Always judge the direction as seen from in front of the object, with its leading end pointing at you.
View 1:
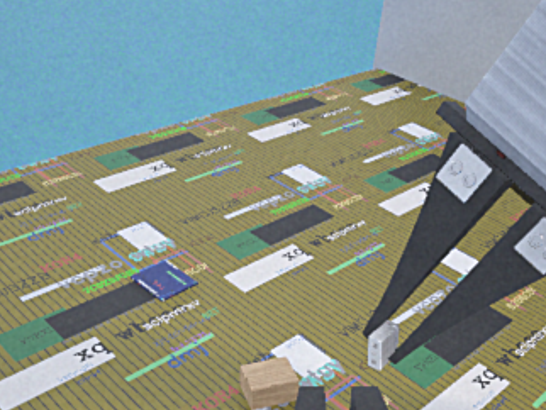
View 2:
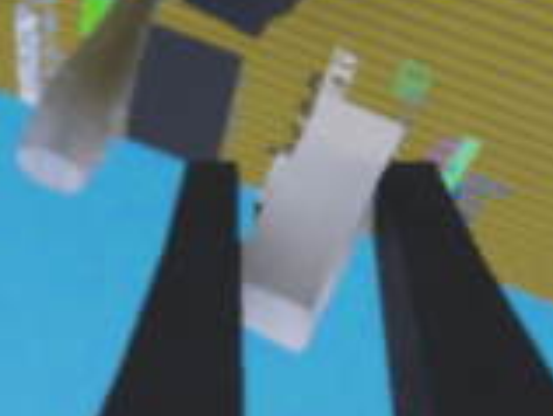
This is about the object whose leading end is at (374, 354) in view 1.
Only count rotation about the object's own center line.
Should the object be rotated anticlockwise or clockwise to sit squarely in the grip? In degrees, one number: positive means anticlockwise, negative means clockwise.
-27

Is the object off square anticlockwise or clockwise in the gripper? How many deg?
Anticlockwise, 27 deg
